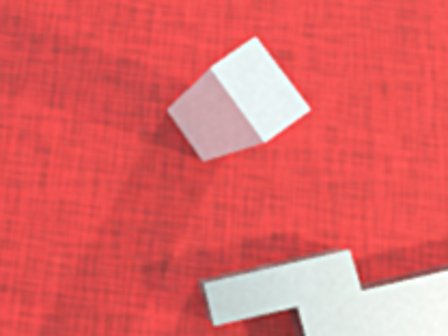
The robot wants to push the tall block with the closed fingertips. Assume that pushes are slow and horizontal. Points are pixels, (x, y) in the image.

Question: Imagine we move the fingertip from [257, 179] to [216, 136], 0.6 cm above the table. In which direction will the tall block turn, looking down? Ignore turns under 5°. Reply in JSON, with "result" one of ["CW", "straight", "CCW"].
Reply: {"result": "straight"}
